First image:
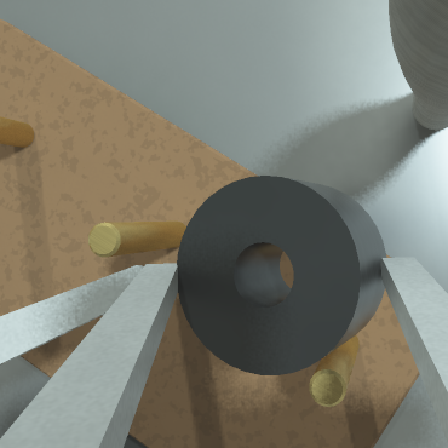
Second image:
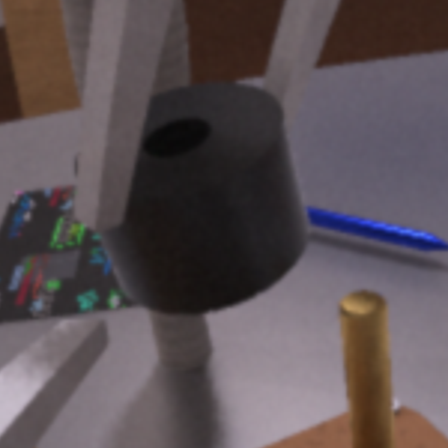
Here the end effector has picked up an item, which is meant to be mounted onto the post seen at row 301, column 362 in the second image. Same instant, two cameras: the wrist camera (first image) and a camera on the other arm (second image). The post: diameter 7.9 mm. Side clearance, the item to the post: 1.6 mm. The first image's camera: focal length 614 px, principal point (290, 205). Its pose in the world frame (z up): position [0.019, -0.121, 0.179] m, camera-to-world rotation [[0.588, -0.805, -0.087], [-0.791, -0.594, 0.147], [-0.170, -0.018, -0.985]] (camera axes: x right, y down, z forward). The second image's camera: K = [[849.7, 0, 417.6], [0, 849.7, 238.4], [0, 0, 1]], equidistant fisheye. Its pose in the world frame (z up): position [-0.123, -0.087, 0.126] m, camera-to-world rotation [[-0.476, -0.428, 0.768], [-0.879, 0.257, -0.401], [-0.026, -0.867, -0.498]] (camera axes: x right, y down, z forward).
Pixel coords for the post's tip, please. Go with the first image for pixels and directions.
(327, 388)
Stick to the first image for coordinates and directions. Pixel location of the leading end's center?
(305, 266)
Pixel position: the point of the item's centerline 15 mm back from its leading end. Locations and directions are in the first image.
(277, 271)
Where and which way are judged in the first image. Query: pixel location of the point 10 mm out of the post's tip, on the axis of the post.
(321, 403)
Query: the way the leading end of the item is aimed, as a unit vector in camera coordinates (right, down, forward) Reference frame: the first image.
[0.35, 0.02, 0.94]
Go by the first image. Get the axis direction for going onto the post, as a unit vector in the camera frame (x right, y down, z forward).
[0.17, 0.02, 0.99]
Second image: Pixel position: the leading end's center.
(212, 245)
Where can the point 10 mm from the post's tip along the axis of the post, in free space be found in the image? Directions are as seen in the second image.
(358, 247)
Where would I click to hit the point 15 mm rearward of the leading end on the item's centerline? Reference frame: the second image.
(188, 172)
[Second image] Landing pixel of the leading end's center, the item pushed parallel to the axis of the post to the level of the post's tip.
(217, 278)
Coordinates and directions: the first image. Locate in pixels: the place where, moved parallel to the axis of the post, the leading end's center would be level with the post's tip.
(309, 263)
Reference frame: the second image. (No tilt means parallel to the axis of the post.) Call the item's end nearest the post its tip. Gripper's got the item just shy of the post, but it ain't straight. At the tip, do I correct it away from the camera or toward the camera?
Toward
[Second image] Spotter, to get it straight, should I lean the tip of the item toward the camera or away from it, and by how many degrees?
Toward the camera, 8.3°
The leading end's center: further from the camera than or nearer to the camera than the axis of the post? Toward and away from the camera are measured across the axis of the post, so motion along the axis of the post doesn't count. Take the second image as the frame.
further
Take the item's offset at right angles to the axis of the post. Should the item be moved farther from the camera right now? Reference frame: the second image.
No
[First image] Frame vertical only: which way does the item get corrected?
Toward the bottom
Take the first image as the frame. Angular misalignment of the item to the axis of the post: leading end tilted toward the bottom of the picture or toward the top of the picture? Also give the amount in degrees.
0.4 degrees down
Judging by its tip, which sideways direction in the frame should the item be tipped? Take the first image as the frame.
Left
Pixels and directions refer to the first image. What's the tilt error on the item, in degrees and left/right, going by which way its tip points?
10.6° right
